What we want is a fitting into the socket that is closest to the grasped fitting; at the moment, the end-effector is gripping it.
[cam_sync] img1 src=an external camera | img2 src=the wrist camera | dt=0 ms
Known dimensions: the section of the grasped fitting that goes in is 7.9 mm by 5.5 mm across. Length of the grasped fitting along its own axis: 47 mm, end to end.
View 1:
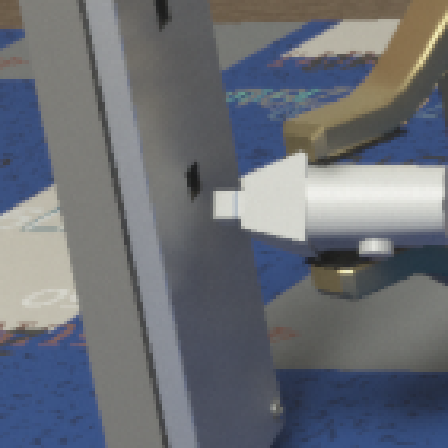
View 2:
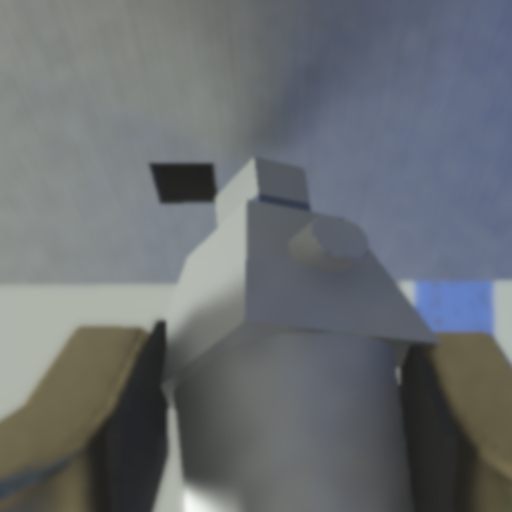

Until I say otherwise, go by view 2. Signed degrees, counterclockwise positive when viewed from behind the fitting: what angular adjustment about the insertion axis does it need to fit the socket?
+31
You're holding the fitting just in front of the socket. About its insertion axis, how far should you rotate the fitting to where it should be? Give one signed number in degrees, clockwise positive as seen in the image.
-31°
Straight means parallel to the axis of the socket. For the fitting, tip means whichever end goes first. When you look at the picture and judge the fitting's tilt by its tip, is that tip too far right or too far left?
The tip is too far left.
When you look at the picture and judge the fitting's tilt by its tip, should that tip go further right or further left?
The tip should go further right.
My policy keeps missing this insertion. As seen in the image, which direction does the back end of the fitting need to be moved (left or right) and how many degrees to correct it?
Left, 5 degrees
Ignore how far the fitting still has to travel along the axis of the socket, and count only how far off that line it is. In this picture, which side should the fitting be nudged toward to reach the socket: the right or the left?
It should be nudged toward the left.
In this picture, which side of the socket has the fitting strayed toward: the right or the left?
It has strayed toward the right.
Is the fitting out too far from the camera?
No
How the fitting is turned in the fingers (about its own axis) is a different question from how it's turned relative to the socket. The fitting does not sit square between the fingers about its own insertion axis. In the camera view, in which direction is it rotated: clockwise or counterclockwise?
Clockwise
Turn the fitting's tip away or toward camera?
toward
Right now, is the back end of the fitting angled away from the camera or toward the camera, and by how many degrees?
Toward the camera, 3 degrees
